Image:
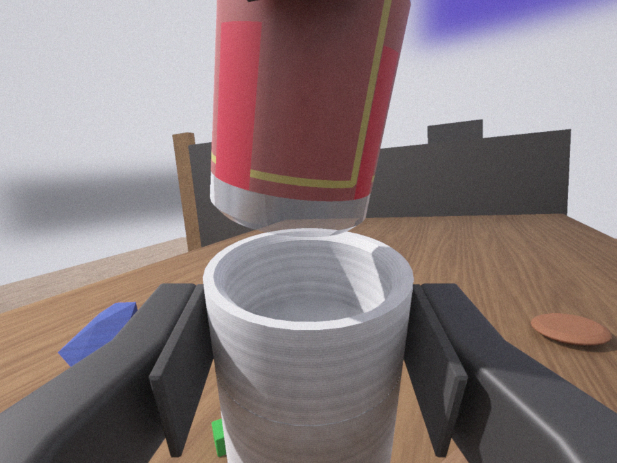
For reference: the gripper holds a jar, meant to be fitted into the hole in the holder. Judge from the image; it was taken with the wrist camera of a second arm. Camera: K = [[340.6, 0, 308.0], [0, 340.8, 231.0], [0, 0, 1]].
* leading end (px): (288,210)
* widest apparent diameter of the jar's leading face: 136 px
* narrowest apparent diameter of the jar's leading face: 43 px
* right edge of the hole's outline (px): (391,263)
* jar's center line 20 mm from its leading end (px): (300,118)
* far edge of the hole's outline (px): (306,233)
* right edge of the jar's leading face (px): (354,218)
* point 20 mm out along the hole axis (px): (307,184)
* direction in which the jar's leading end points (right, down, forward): [-0.14, 0.92, 0.36]
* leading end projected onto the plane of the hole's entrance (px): (290,265)
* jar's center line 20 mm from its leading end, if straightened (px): (286,117)

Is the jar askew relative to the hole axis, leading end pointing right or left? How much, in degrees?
8° left

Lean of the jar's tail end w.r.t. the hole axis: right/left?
right
